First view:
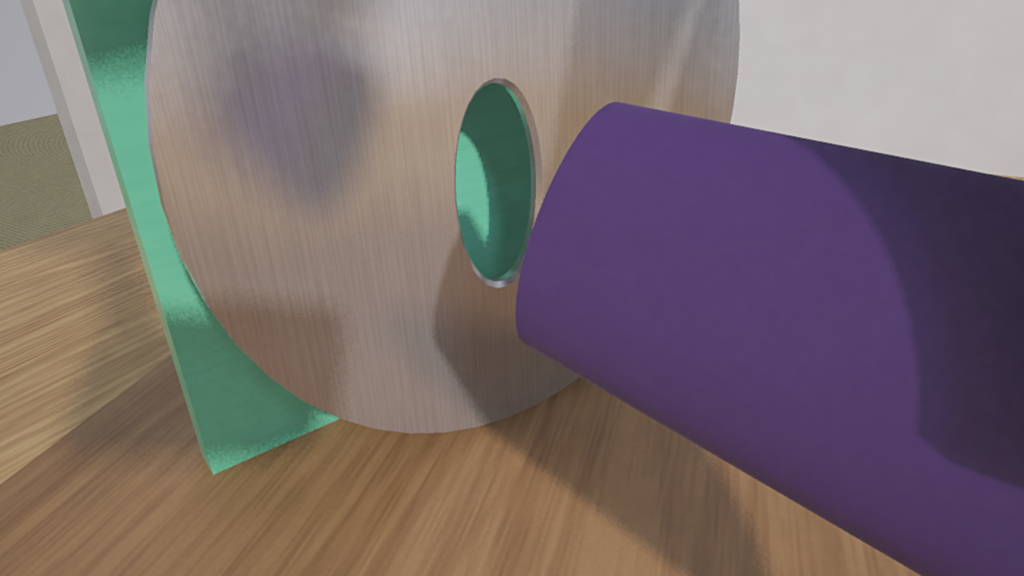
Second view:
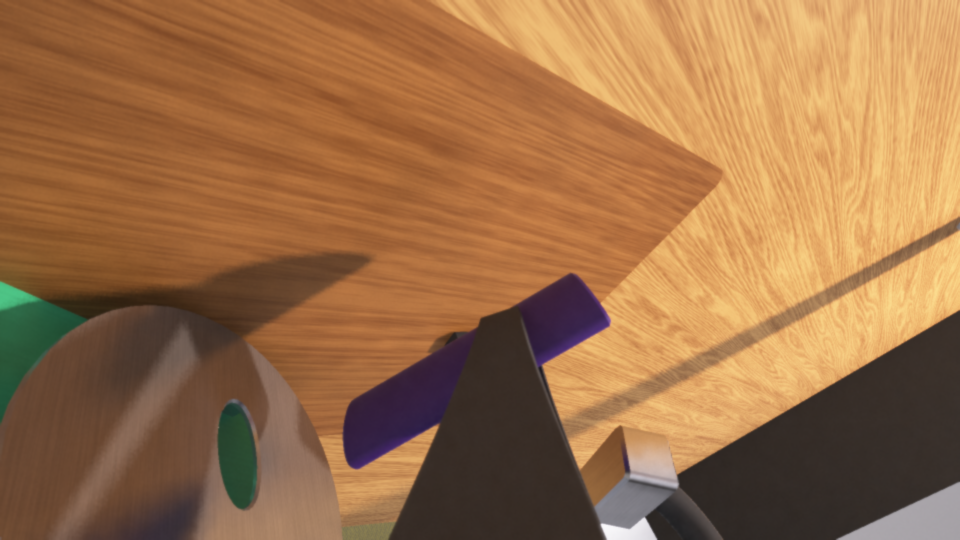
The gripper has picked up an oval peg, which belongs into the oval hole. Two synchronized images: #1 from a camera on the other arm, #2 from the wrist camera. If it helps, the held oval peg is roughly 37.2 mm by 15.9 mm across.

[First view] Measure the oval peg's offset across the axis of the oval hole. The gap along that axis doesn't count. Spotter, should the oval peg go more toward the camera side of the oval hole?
No

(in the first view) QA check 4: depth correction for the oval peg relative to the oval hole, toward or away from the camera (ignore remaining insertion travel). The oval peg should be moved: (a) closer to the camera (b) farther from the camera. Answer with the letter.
b

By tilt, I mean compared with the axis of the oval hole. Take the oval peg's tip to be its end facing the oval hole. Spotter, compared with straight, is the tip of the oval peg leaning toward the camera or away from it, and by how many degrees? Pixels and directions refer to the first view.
Toward the camera, 2.2°

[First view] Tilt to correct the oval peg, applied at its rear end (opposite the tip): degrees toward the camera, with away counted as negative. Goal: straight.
2.2°

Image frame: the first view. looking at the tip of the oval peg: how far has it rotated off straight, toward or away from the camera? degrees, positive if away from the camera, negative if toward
-2.2°

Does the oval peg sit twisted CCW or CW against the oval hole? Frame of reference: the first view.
It sits twisted 30.3° CW.

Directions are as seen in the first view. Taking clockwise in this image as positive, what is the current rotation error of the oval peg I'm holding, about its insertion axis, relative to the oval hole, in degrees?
+30.3°

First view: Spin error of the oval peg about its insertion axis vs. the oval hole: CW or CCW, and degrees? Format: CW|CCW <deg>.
CW 30.3
